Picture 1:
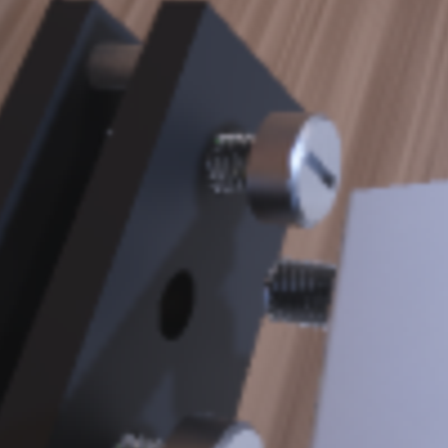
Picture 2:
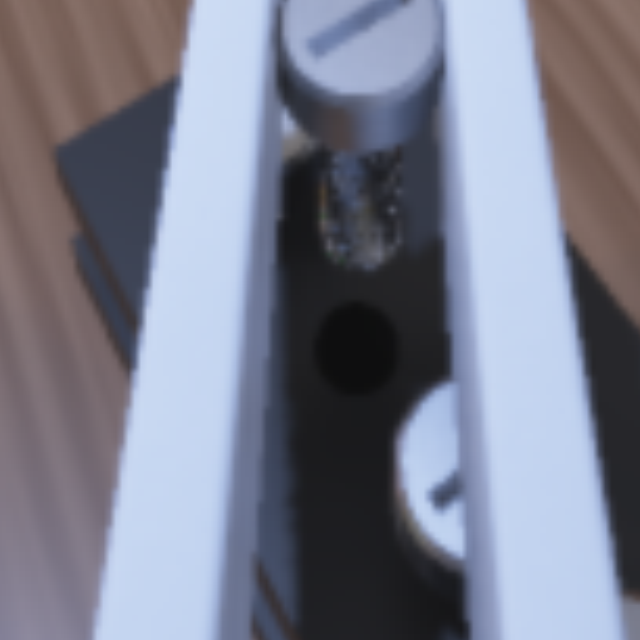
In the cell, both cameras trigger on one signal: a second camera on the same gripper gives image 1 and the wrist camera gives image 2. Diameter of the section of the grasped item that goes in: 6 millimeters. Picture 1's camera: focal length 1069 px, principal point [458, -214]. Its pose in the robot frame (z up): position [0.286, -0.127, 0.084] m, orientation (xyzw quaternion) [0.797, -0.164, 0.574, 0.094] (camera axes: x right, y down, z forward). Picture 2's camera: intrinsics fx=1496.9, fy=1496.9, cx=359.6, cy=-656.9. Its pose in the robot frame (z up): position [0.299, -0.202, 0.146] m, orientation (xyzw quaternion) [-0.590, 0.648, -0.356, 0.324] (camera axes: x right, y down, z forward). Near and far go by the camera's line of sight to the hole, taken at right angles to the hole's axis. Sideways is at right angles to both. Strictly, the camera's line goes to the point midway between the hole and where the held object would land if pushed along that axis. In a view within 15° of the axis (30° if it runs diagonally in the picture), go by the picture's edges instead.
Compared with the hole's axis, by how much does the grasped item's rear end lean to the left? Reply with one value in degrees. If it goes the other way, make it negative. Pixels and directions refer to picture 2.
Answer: 0

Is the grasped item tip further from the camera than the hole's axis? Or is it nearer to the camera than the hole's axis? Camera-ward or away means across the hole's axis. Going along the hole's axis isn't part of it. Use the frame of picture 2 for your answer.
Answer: further

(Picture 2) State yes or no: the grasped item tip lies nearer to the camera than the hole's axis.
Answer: no

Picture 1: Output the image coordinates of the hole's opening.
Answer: [177, 304]

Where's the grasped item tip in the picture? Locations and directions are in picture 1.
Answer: [276, 289]

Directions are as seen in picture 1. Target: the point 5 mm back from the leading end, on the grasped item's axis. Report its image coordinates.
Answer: [321, 294]

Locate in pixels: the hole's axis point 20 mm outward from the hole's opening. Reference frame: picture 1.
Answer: [359, 330]

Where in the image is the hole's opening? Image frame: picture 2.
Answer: [356, 348]

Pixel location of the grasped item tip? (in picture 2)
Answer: [360, 230]

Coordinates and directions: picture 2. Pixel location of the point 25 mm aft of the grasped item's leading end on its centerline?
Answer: [360, 31]

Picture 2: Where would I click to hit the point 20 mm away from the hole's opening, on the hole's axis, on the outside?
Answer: [356, 207]

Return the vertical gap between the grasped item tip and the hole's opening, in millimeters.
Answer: 9 mm

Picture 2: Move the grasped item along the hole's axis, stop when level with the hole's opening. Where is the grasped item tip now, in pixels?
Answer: [360, 291]

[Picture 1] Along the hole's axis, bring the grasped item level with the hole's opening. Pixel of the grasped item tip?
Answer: [198, 279]

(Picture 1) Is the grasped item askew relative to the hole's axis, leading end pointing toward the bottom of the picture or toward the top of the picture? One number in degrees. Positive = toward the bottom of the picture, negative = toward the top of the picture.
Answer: 0
